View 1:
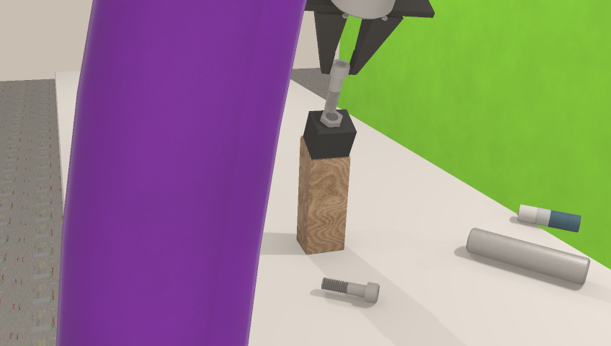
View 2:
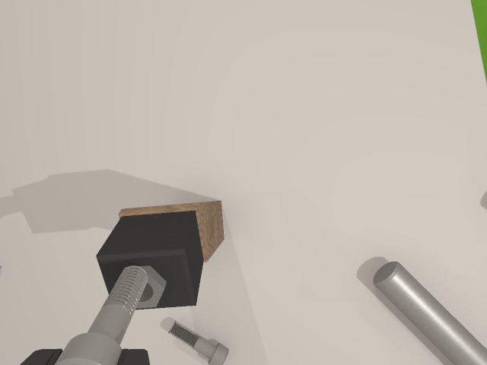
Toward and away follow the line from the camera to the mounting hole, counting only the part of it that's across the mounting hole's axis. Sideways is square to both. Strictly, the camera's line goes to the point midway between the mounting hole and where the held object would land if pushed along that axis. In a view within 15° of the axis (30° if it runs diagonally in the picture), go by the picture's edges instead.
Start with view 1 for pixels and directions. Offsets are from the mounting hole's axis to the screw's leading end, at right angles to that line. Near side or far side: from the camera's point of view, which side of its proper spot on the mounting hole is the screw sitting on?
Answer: Far side
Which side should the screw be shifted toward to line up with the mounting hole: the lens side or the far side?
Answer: the lens side
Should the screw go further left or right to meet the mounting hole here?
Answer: right
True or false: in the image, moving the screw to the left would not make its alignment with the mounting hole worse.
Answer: False
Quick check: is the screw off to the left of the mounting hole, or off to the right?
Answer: It's off to the left.
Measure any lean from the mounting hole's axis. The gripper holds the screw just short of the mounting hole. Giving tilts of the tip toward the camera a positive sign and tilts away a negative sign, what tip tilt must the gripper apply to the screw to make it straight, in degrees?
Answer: -5°
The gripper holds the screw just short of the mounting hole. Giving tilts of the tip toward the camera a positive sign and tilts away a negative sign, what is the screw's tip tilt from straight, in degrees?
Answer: +5°
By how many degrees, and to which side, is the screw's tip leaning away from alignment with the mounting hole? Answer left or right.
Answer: 2 degrees, right
